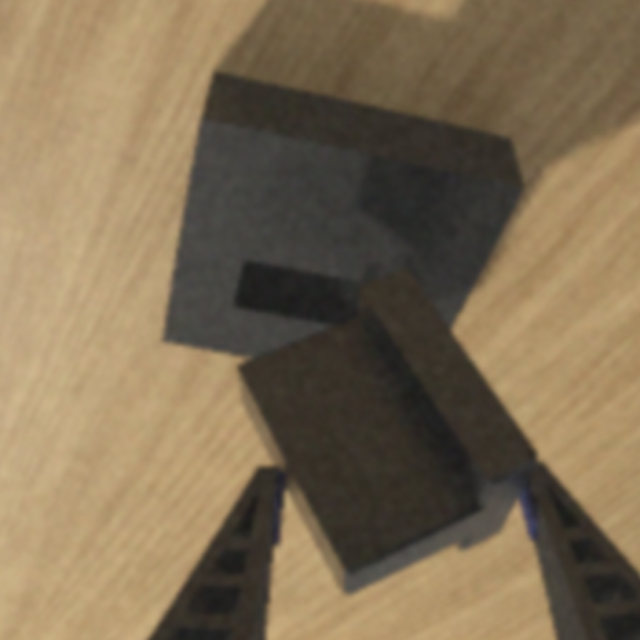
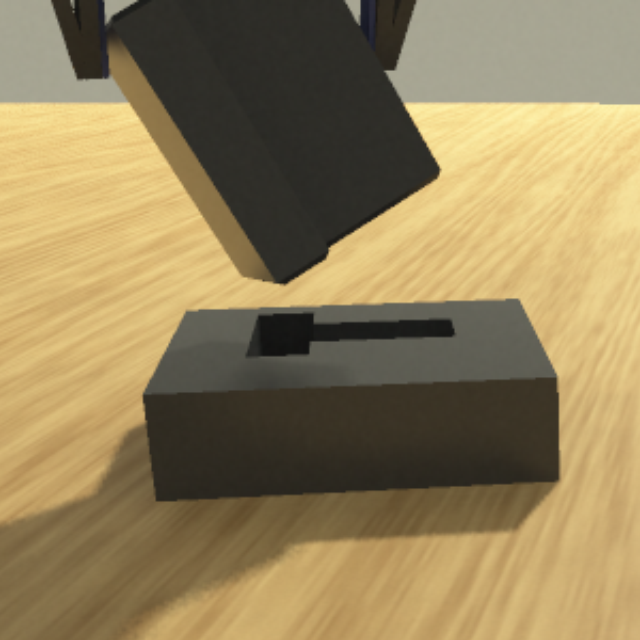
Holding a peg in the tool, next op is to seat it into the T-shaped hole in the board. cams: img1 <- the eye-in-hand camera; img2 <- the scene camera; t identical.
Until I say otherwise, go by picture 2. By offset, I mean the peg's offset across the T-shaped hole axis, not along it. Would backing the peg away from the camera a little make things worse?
No
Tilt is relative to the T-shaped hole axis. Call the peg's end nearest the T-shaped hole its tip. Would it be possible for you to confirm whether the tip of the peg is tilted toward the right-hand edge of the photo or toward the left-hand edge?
It is tilted toward the right-hand edge.
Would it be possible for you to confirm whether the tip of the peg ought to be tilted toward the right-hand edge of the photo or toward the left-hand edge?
It ought to be tilted toward the left-hand edge.
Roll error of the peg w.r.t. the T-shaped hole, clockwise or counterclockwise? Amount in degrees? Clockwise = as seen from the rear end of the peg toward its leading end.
15.5° counterclockwise
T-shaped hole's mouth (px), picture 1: (318, 299)
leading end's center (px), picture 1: (320, 349)
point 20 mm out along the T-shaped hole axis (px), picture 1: (316, 359)
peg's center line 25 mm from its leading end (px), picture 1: (371, 435)
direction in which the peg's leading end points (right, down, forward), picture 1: [-0.47, -0.64, 0.61]
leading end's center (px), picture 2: (347, 230)
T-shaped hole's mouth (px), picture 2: (353, 330)
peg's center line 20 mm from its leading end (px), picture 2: (292, 139)
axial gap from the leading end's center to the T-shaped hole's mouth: 21.4 mm
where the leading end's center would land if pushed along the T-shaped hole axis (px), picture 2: (355, 336)
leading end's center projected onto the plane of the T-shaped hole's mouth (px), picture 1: (322, 284)
